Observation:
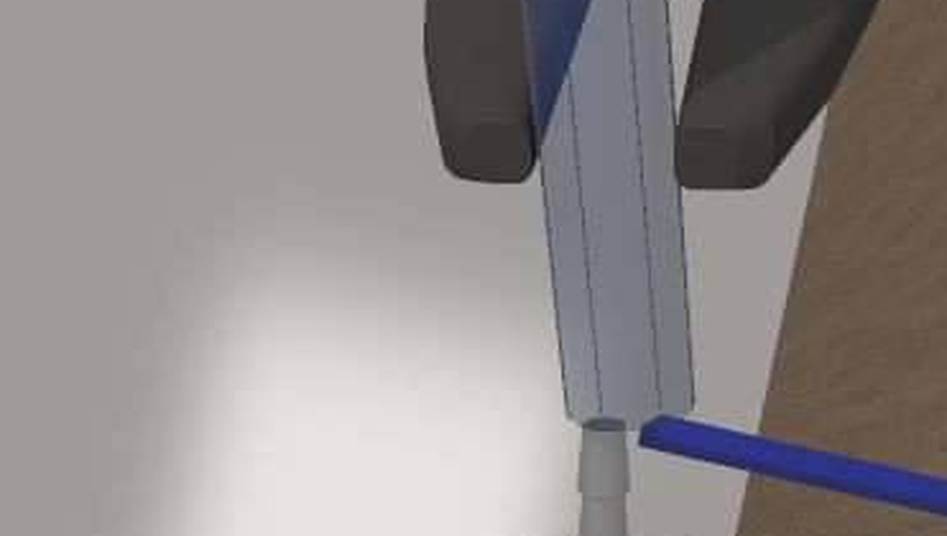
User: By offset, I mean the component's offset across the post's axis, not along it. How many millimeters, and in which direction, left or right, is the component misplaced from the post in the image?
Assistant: 2.1 mm, right
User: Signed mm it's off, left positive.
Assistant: -2.1 mm
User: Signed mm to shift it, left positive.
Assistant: 2.1 mm
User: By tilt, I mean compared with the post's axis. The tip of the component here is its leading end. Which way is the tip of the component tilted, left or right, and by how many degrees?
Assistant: Right, 5 degrees
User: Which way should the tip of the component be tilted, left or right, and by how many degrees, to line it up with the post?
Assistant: Left, 5 degrees
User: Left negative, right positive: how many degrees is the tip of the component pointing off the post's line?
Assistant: 5°
